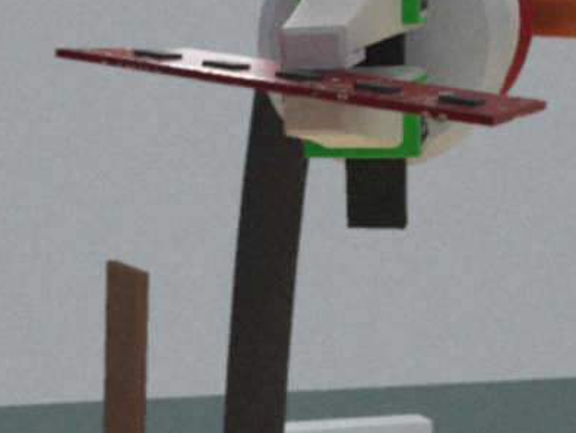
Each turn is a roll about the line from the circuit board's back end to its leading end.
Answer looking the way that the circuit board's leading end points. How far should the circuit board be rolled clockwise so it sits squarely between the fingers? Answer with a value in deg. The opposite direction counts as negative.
+9
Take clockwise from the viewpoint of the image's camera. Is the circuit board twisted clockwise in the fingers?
yes
